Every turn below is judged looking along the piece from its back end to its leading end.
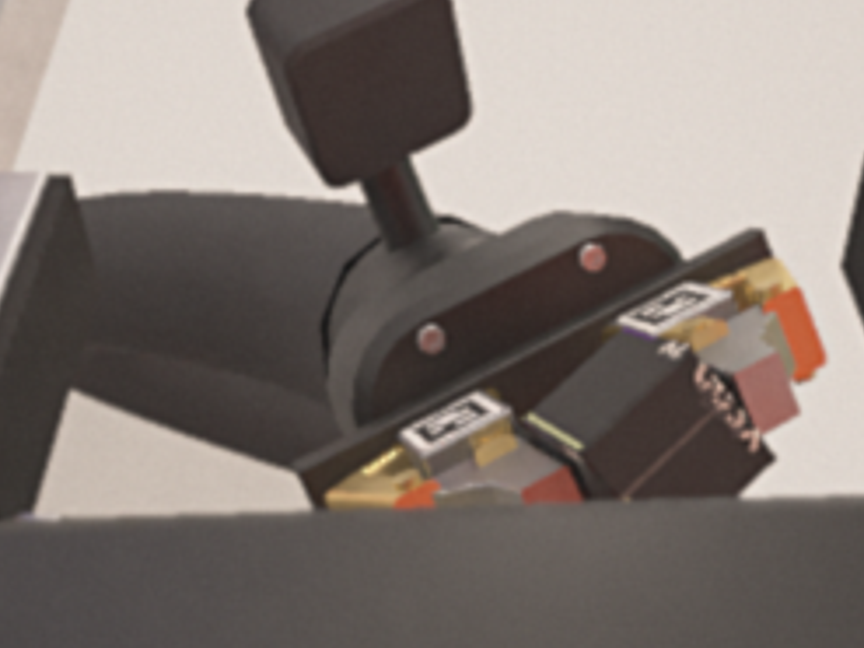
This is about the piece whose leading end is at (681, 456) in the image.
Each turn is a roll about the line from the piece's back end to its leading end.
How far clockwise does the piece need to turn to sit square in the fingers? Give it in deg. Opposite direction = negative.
-15.6

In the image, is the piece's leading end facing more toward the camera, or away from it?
toward
